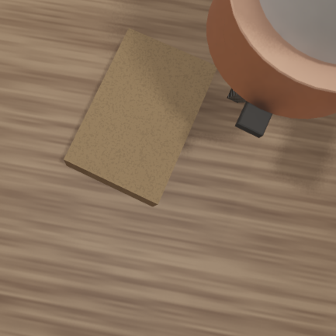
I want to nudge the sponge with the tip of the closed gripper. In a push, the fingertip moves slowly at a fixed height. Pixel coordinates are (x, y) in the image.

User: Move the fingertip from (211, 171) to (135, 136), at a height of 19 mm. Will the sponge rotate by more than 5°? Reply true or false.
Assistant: true
